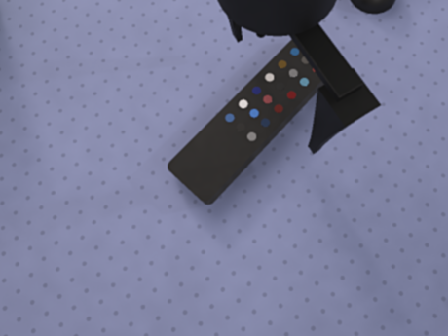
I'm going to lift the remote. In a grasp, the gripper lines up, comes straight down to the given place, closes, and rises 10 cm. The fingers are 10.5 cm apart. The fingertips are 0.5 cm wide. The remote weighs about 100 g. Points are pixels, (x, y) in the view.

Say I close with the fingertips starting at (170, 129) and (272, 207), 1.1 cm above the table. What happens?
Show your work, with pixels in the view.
Way in: clear.
The fingers overlap it by 0.7 cm from their tips.
Width at the pads: 4.3 cm
Once gripped, the pads press on it head-on.
Weight: about 100 g
Center of mass: (257, 114), 5.5 cm horizontally from the middle of where it's gripped
The pads can hold that.
Answer: It's held firmly, and lifts cleanly.
